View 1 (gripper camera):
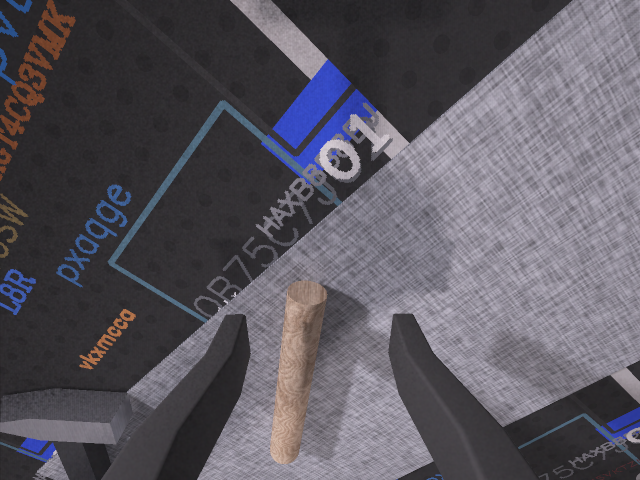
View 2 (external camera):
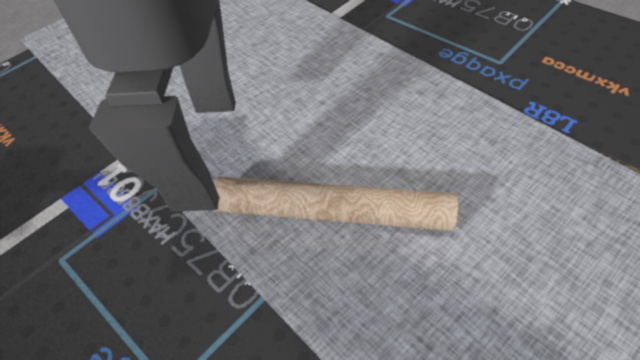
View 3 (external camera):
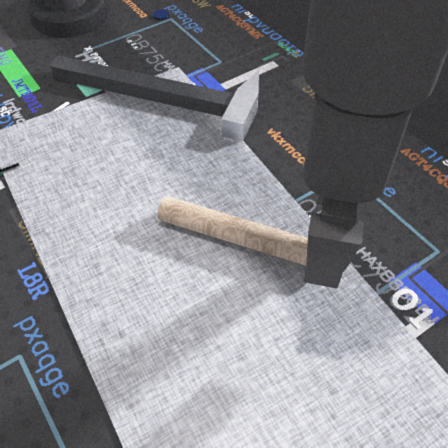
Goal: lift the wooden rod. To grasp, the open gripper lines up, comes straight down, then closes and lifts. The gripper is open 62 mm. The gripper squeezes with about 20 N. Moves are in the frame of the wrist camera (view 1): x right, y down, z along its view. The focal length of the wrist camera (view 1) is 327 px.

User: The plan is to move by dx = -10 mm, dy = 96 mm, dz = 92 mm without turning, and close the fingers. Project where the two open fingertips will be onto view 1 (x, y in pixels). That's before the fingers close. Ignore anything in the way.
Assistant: (262, 431) and (349, 431)

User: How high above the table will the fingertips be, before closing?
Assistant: 3 mm

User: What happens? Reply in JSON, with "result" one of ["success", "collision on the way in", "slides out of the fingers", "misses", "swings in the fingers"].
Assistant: {"result": "success"}

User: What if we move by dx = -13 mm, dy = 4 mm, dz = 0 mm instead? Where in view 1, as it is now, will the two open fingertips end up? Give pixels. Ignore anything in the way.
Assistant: (219, 344) and (361, 343)

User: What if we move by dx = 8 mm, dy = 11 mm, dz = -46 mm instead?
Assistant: (240, 418) and (449, 416)

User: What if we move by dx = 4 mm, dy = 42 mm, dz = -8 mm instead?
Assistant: (252, 443) and (403, 442)

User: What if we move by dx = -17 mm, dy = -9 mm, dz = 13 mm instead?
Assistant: (219, 308) and (349, 308)

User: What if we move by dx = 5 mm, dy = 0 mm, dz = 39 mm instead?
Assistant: (272, 314) and (384, 314)

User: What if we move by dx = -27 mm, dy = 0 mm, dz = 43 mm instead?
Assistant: (216, 313) and (326, 312)
